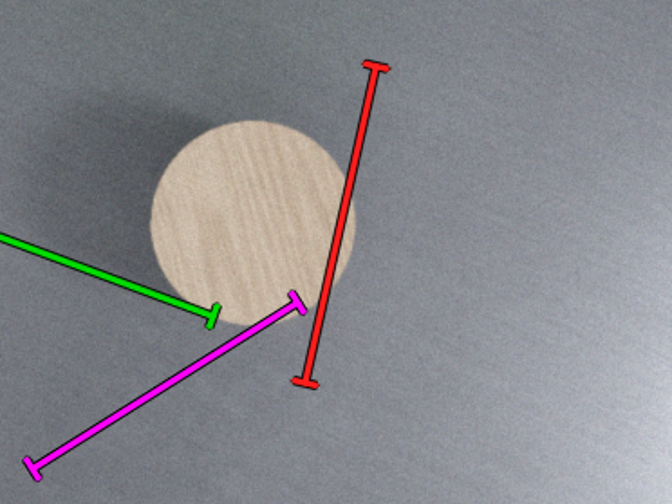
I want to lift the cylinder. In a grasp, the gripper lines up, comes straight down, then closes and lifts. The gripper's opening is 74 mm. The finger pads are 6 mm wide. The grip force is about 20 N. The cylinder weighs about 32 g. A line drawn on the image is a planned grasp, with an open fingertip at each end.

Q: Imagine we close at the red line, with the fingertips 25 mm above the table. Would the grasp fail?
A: Yes.
